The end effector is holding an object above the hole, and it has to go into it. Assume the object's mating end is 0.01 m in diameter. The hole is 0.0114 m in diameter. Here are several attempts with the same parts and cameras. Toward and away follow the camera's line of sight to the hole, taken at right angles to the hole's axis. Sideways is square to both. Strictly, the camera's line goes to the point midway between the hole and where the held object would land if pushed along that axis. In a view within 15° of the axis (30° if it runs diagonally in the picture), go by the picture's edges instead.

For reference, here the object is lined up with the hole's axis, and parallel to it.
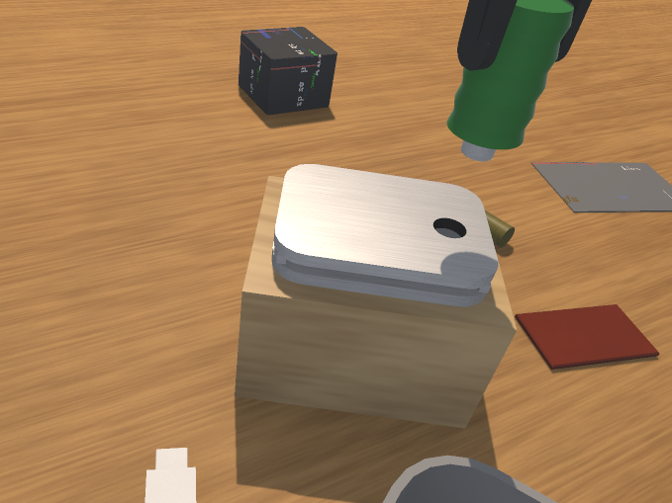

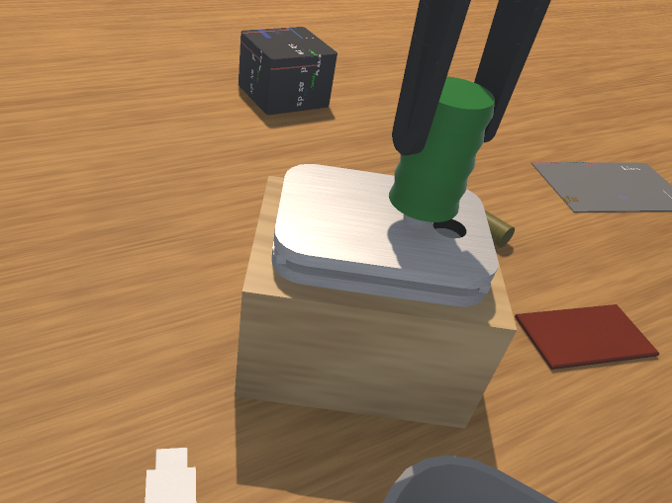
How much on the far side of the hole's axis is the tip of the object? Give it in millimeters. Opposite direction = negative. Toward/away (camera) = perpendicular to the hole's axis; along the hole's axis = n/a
-5.3

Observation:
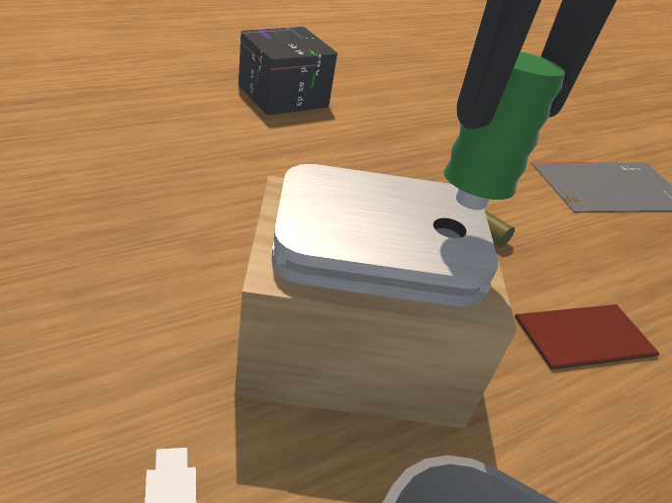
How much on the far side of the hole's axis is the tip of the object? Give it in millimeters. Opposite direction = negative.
-1.4

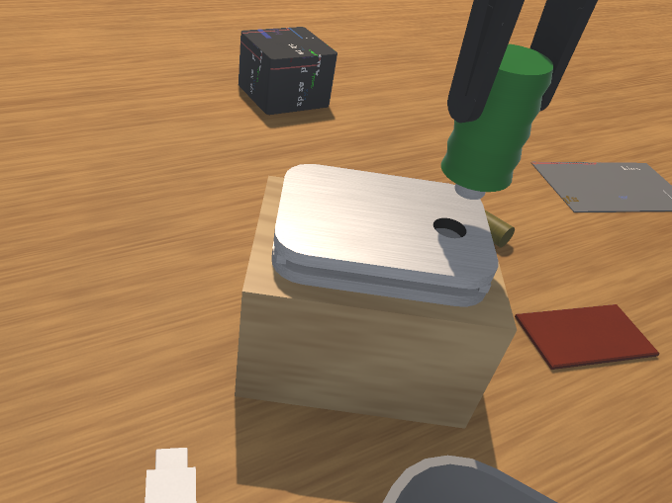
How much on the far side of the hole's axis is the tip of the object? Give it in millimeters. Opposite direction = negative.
5.9

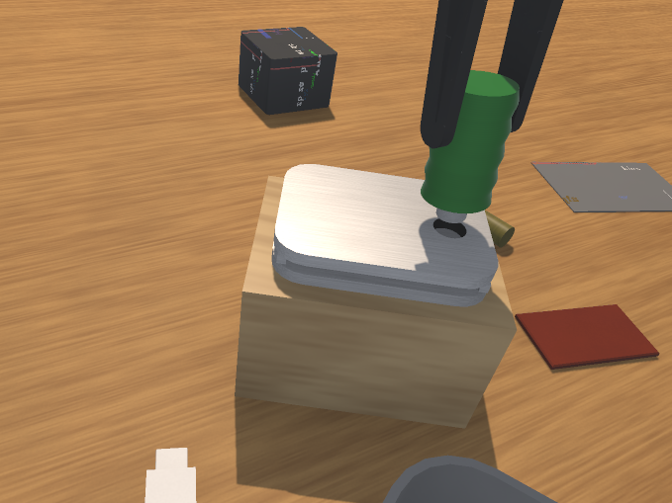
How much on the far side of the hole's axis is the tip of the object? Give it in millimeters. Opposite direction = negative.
0.9

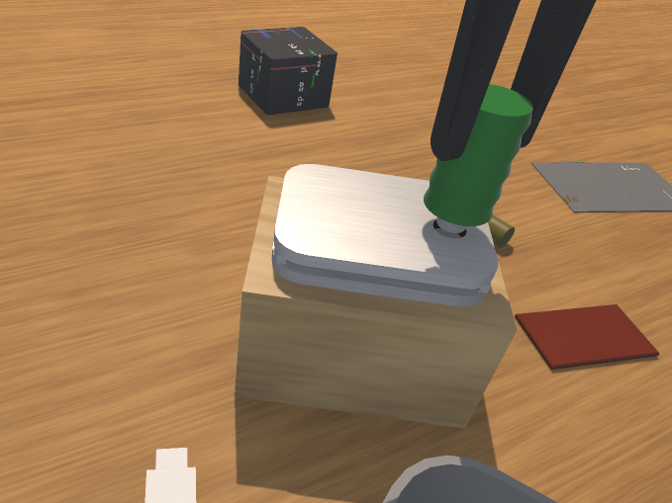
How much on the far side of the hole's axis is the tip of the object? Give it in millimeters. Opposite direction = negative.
0.3

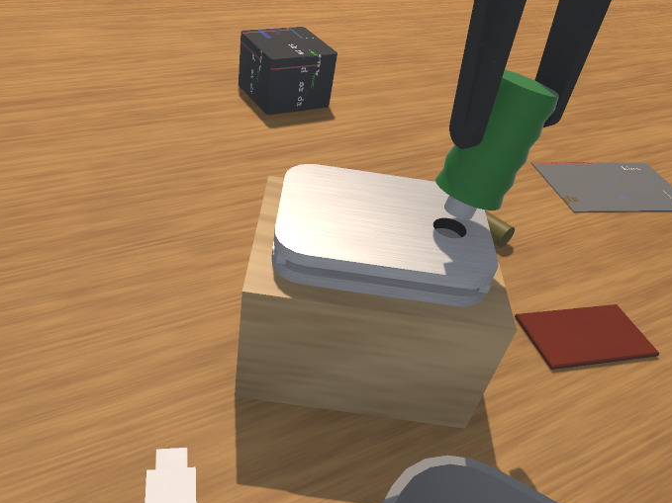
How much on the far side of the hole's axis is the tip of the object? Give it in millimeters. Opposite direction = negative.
1.8

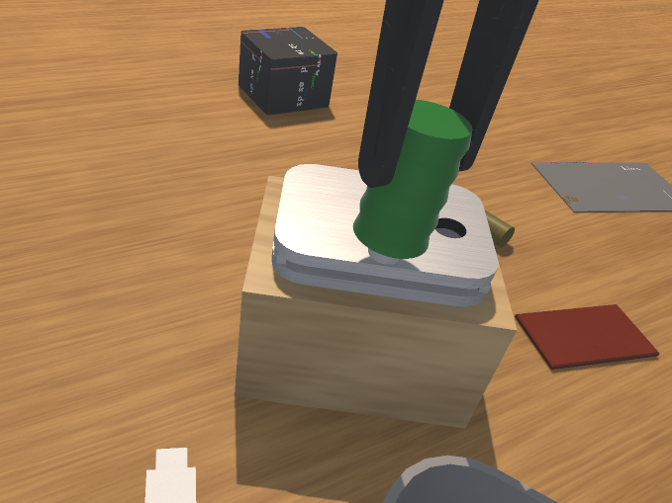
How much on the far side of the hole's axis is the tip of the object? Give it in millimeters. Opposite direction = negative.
-29.2
